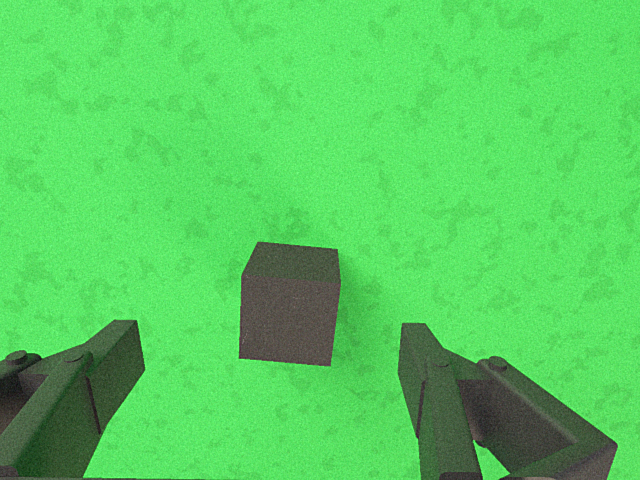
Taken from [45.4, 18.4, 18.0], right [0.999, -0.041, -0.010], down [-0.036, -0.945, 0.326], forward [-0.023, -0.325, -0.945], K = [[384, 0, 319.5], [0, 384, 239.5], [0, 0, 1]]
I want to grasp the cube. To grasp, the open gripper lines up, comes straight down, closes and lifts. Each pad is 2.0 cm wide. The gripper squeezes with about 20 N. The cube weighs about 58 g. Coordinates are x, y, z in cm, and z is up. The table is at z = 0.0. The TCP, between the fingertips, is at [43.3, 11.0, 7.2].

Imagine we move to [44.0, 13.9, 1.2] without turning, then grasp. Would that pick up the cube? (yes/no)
no
